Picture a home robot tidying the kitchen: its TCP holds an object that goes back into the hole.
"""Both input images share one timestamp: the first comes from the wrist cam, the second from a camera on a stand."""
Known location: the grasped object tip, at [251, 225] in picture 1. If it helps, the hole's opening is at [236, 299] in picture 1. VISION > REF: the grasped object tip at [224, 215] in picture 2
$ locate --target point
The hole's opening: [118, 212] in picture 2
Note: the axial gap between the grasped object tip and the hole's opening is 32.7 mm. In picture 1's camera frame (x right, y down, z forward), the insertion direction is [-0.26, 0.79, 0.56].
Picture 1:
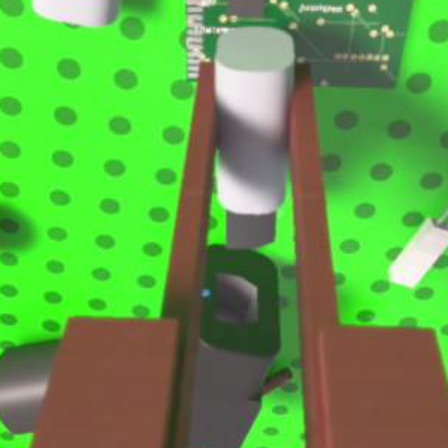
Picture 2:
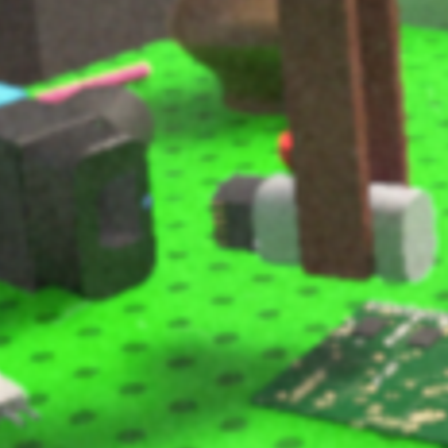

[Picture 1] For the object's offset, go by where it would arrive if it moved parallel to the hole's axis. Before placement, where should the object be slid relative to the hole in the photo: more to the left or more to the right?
It should be slid more to the right.
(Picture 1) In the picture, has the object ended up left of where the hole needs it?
Yes
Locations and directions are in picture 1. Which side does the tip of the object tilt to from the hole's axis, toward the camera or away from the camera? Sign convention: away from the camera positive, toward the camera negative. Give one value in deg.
+6
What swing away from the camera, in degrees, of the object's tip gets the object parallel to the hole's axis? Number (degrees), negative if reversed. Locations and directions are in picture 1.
-6
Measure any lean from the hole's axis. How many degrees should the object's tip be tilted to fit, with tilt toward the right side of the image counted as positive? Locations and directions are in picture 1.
-15°
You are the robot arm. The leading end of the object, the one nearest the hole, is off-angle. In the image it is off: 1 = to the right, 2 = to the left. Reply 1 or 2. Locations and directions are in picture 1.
1
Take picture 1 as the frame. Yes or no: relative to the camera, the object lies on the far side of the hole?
No
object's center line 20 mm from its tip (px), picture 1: [252, 162]
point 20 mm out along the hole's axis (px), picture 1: [256, 250]
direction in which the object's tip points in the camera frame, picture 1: [0.01, 0.81, 0.59]
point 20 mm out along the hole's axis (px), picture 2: [173, 230]
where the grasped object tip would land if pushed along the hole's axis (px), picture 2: [132, 187]
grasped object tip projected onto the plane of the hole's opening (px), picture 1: [217, 309]
